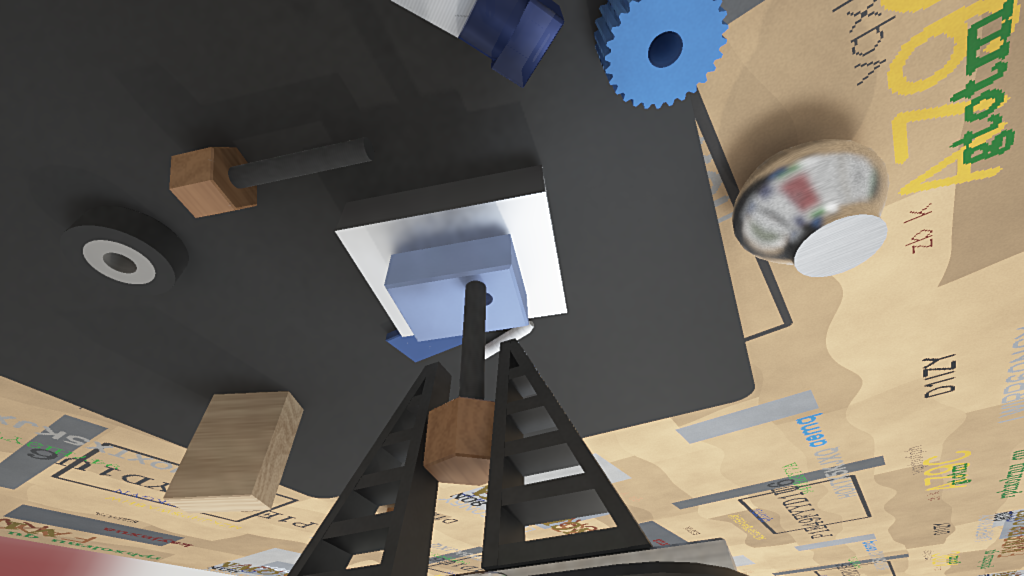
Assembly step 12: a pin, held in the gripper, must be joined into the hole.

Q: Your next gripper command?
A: Shift the pin 2 mm to the right and 6 mm further from the camera. Then guide it straight in.
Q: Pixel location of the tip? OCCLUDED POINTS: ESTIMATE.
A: (475, 287)
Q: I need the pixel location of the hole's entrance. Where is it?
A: (482, 299)
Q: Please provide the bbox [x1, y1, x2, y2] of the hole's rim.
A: [471, 291, 492, 306]
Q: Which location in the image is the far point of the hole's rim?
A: (481, 306)
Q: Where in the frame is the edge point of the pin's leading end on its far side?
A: (475, 294)
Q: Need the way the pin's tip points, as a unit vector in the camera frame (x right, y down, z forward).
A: [-0.02, -0.75, 0.67]
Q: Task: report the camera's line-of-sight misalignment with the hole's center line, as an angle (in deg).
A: 48°
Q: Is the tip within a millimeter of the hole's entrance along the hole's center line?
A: yes
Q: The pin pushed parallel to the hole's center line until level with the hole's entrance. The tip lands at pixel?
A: (475, 287)
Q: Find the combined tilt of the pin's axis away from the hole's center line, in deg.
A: 2°
